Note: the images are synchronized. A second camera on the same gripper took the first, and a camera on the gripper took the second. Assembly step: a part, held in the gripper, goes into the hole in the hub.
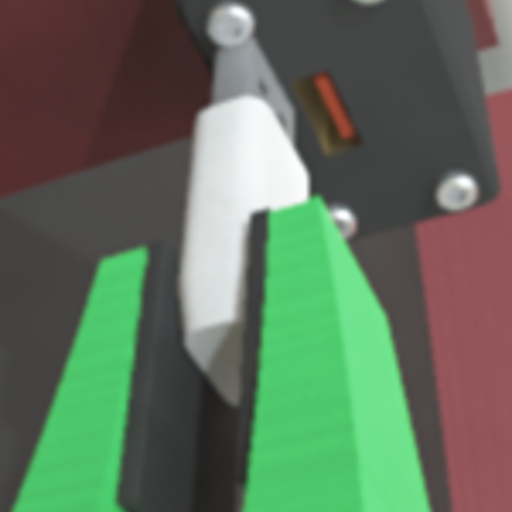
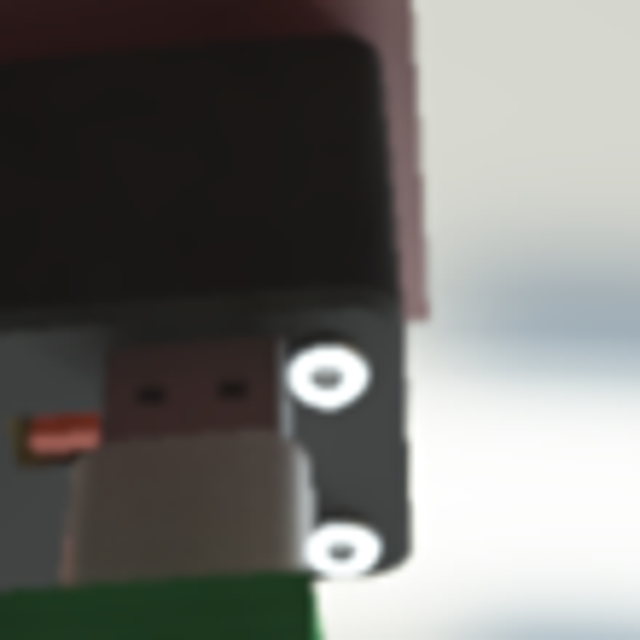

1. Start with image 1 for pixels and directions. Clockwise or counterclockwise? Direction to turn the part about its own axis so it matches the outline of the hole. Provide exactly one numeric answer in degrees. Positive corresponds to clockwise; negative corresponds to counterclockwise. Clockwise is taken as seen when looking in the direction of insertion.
1.1
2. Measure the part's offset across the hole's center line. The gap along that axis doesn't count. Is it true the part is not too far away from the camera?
Yes
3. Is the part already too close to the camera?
Yes
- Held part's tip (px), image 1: [256, 80]
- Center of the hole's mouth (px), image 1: [328, 114]
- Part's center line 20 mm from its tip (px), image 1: [249, 200]
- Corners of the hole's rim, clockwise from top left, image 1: [290, 81], [328, 69], [364, 145], [327, 155]
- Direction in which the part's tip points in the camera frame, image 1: [0.04, -0.76, 0.65]
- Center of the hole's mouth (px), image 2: [96, 437]
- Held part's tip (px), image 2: [198, 365]
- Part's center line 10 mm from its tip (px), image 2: [193, 461]
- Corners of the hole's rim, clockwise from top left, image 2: [5, 418], [179, 405], [187, 457], [16, 469]
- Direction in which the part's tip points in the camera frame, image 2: [0.04, -0.76, 0.65]
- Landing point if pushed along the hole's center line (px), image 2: [198, 364]
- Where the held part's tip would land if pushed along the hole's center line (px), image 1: [256, 79]
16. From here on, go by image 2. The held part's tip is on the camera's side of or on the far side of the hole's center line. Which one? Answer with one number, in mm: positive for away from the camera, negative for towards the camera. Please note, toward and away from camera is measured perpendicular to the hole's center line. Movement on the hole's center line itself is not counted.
-7
